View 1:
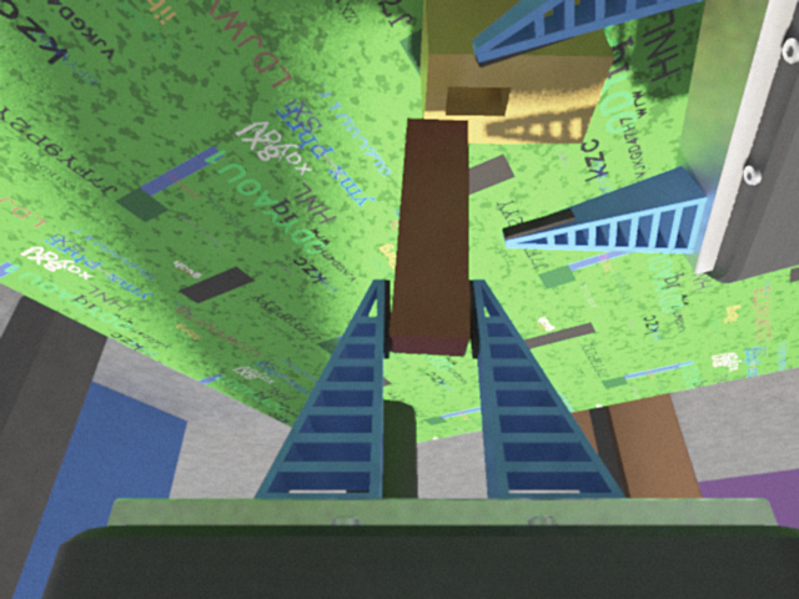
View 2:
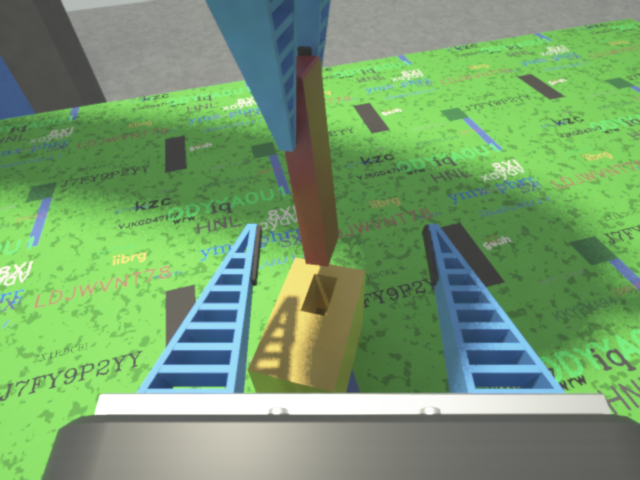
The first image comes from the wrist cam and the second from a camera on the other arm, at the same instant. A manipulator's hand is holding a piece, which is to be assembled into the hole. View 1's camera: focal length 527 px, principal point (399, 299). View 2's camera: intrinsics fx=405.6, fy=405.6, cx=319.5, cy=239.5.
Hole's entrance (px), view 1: (477, 102)
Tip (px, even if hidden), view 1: (437, 128)
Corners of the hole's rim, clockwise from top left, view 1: (447, 86), (511, 87), (505, 116), (444, 115)
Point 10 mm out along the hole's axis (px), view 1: (480, 121)
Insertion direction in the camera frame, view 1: [0.00, -0.82, 0.57]
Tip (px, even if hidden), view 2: (323, 251)
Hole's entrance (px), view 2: (319, 293)
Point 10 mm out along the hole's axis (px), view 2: (318, 279)
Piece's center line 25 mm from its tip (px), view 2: (316, 203)
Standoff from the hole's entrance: 11.8 mm
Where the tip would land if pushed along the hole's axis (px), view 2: (324, 269)
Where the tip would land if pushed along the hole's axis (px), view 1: (435, 106)
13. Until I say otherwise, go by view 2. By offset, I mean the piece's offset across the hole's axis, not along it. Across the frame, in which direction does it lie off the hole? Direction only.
right
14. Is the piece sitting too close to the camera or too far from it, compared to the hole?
Too far
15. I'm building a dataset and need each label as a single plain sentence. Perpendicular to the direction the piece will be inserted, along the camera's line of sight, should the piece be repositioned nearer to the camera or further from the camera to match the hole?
It should be repositioned nearer to the camera.
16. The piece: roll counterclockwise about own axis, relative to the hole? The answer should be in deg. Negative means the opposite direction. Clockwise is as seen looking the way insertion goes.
1
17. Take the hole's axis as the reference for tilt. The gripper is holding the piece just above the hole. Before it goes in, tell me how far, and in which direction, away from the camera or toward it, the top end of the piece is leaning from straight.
5 degrees, away from the camera
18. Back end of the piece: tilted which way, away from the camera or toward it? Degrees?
Away from the camera, 5°
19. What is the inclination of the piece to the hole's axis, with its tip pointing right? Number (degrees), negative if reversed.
3
